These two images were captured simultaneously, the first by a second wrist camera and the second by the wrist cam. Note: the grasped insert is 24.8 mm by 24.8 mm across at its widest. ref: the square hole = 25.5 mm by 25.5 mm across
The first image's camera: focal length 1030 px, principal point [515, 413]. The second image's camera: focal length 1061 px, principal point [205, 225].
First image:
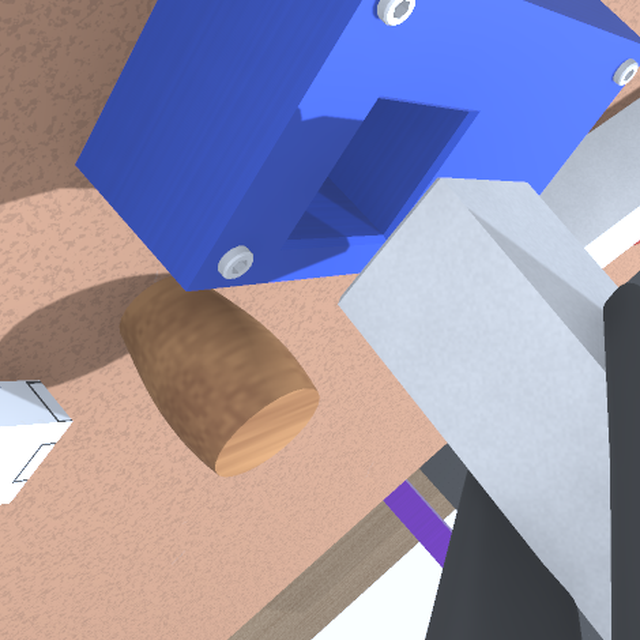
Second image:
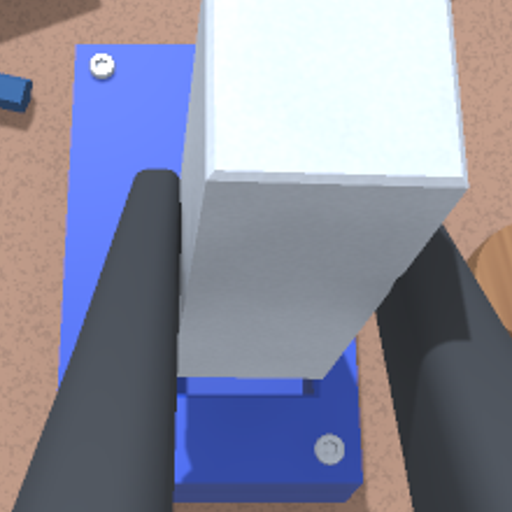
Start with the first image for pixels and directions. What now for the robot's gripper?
Swing the grasped insert's rear end 4° right, pivoting on its tip. Shift the grasped insert 0.9 mm right and 0.6 mm farther from the camera. Then push it straight in.
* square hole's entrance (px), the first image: [383, 178]
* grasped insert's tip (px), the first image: [432, 237]
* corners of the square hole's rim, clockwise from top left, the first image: [380, 102], [473, 115], [387, 239], [287, 244]
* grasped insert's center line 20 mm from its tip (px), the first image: [516, 338]
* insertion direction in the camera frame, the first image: [-0.67, -0.71, 0.20]
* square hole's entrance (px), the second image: [240, 322]
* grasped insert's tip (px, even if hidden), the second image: [246, 306]
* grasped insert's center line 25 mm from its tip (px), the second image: [264, 256]
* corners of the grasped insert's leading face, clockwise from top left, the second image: [177, 239], [312, 243], [317, 375], [176, 373]
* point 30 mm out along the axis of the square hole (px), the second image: [246, 265]
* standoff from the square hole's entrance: 12.5 mm
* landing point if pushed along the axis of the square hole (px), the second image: [243, 327]
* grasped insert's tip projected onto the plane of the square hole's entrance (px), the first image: [378, 181]
